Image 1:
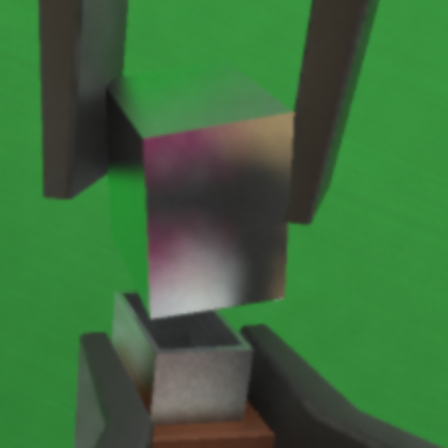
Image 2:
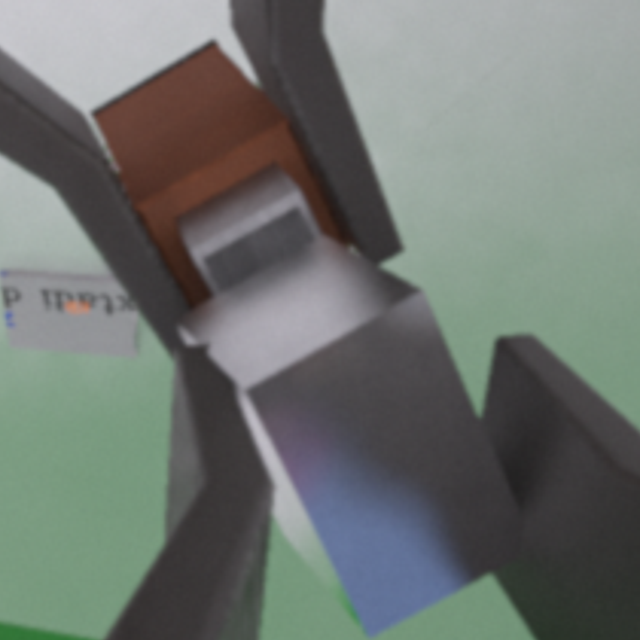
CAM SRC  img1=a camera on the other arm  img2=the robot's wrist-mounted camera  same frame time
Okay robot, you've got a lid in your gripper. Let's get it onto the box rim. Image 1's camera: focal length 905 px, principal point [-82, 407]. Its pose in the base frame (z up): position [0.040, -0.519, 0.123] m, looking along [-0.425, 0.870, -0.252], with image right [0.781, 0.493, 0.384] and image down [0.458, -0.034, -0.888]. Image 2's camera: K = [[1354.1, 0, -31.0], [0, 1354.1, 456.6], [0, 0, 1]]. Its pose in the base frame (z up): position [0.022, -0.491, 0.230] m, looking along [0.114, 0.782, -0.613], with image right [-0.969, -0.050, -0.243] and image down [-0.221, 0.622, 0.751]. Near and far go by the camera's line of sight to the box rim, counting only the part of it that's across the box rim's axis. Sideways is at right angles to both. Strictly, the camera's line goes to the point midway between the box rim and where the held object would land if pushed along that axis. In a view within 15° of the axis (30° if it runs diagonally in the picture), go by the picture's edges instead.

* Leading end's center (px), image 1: [189, 265]
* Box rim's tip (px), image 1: [178, 317]
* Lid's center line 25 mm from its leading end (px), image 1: [187, 99]
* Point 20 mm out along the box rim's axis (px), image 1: [192, 181]
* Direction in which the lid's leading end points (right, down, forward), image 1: [0.17, 0.83, 0.53]
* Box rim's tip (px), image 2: [291, 311]
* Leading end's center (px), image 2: [302, 391]
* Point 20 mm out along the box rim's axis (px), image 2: [340, 387]
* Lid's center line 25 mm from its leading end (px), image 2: [392, 470]
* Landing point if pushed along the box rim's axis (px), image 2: [290, 370]
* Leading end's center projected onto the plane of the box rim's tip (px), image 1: [186, 300]
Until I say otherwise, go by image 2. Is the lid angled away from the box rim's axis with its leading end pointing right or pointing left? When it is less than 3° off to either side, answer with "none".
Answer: Left
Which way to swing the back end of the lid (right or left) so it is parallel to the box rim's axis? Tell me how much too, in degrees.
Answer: Left, 8°
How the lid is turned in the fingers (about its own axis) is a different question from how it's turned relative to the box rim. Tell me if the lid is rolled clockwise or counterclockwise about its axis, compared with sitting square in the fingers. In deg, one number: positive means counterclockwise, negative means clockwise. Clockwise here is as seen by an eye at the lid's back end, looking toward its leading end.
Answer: 28
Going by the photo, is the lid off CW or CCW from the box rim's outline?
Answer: It's off 2° CW.
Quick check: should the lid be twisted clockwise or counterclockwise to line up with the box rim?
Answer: counterclockwise
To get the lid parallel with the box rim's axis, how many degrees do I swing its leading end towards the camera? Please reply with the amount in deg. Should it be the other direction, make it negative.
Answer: 4
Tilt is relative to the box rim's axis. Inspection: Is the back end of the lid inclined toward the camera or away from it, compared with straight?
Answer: The back end is inclined 4° toward the camera.
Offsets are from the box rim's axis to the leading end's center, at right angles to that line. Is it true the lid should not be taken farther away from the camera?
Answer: Yes
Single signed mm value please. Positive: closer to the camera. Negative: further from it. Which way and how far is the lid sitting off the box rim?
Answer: -6.5
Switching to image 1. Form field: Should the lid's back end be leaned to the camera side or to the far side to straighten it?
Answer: The back end should be leaned 7° to the far side.
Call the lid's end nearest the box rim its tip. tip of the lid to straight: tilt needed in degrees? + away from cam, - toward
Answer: -7°
